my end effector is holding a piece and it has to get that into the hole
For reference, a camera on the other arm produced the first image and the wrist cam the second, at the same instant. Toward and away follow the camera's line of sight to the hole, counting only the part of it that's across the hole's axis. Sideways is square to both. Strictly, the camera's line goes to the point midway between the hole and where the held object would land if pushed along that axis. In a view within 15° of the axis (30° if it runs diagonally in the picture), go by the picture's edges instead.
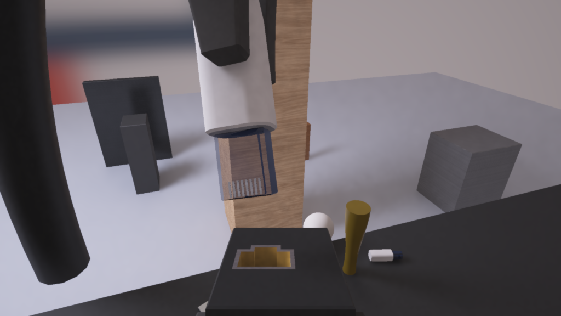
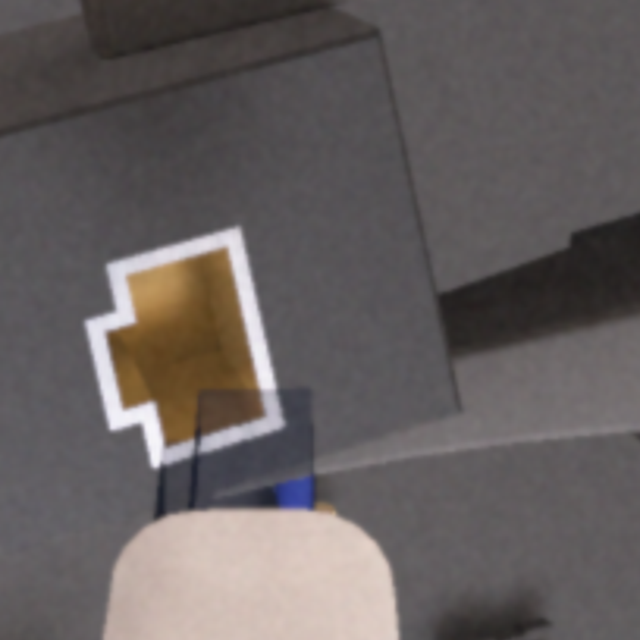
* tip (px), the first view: (250, 196)
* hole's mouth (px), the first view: (264, 259)
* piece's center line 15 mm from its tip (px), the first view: (242, 132)
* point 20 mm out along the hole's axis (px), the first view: (263, 177)
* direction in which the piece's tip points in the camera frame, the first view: [0.13, 0.99, -0.07]
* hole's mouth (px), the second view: (196, 346)
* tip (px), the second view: (257, 476)
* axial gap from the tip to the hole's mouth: 15.5 mm
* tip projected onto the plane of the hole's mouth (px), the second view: (206, 390)
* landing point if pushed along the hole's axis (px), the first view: (251, 259)
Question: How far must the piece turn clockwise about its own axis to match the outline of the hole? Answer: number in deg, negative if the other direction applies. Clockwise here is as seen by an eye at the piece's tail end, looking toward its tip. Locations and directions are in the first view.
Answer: -10
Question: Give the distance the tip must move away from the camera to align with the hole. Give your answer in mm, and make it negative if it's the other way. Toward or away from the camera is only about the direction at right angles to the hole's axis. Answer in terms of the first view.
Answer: -0.2
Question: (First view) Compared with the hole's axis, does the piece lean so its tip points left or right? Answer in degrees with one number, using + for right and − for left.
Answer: +6
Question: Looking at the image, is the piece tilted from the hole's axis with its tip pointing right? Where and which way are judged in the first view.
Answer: yes
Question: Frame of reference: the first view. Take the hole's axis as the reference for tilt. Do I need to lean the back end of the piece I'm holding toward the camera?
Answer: Yes.
